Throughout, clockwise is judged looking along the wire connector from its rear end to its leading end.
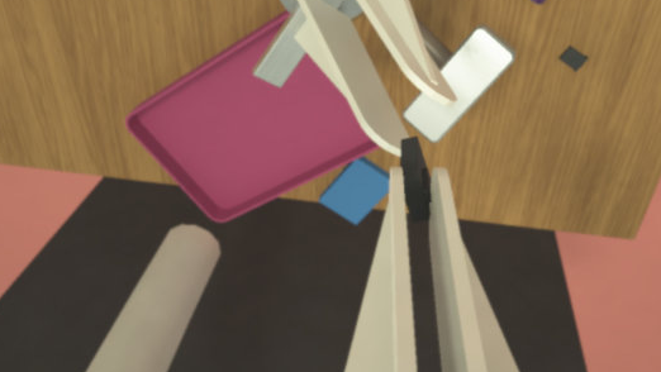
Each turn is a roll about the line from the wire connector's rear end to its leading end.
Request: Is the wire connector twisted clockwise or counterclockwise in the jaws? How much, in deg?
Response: Counterclockwise, 18 degrees
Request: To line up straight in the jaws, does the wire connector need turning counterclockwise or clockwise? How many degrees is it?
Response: Clockwise, 18 degrees
